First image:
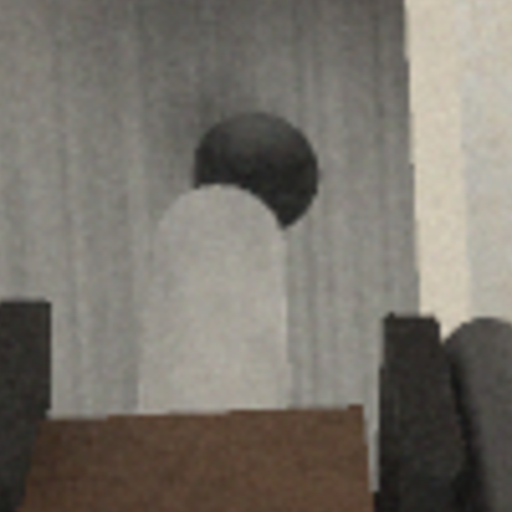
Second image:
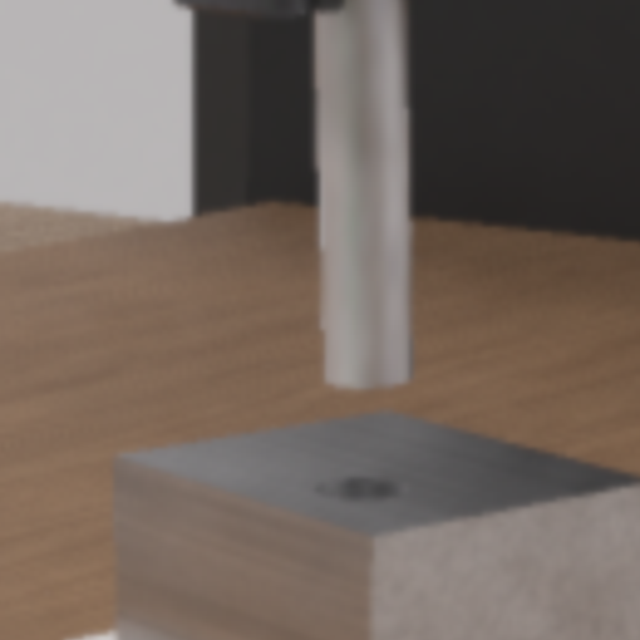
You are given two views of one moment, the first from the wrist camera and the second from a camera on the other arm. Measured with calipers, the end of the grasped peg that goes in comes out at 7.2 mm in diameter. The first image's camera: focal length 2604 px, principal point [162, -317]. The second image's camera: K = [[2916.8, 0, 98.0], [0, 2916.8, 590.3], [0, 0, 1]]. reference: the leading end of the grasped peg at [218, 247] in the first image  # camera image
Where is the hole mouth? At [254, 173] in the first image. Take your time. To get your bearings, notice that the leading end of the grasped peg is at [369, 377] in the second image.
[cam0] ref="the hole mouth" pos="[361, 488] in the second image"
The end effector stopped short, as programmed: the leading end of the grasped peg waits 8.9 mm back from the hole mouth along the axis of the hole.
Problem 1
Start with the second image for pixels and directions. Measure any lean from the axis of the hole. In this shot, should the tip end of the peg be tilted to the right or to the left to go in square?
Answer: It should be tilted to the left.
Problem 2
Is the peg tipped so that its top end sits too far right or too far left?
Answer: left
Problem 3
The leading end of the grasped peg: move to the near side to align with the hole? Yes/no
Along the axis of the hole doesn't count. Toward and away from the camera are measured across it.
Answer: yes
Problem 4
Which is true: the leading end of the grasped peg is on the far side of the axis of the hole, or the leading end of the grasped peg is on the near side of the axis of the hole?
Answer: far side
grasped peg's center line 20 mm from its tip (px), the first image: [213, 393]
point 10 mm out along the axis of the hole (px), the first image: [246, 231]
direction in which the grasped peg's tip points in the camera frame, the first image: [0.03, -0.13, 0.99]
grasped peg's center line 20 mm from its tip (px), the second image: [362, 134]
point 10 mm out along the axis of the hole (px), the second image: [363, 369]
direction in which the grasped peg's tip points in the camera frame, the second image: [0.05, 0.96, 0.29]
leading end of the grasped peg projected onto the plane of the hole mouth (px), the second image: [367, 483]
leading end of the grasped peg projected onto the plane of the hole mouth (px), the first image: [227, 195]
